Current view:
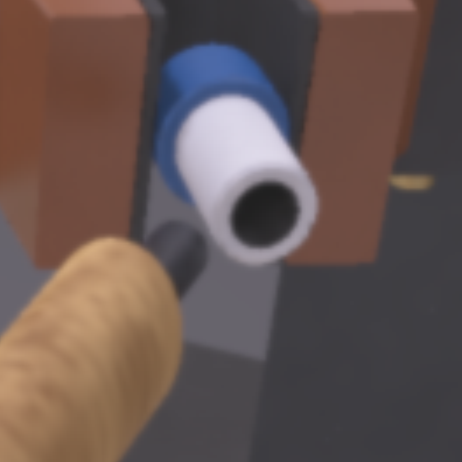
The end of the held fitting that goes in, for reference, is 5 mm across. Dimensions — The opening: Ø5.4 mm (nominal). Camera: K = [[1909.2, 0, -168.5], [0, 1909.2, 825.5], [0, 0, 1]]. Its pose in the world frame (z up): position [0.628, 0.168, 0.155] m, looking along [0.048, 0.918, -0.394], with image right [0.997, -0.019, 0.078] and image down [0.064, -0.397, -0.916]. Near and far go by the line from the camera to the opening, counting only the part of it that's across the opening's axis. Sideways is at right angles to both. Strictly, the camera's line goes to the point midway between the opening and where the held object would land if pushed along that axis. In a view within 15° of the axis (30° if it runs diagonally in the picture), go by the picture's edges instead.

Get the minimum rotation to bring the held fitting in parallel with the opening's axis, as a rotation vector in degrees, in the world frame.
[-7, -8, 28]
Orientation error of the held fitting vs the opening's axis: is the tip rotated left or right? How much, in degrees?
right, 27.2°
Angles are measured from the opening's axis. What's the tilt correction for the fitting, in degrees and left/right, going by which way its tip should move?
27.2° left
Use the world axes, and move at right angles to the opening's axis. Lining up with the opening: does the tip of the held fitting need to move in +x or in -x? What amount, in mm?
+x, 6 mm
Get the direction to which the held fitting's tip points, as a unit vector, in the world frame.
[0.44, 0.83, 0.35]
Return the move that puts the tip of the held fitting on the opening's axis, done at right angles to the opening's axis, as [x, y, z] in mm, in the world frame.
[6.5, -0.4, 2.6]
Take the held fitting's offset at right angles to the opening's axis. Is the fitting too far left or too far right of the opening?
left
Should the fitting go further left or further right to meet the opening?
right
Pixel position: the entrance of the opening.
(264, 215)
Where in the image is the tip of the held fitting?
(178, 249)
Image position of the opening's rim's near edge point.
(250, 186)
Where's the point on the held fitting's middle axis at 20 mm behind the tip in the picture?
(83, 372)
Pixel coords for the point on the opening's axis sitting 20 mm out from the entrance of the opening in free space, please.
(329, 326)
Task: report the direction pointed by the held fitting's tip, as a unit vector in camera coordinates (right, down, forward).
[0.45, -0.62, 0.64]
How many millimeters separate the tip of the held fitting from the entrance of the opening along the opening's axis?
1 mm
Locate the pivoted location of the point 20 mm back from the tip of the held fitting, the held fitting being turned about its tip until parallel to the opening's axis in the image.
(232, 364)
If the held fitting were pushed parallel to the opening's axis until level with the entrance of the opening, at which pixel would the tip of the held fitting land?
(175, 243)
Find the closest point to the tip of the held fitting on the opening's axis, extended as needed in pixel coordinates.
(268, 221)
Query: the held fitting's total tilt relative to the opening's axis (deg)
29.8°
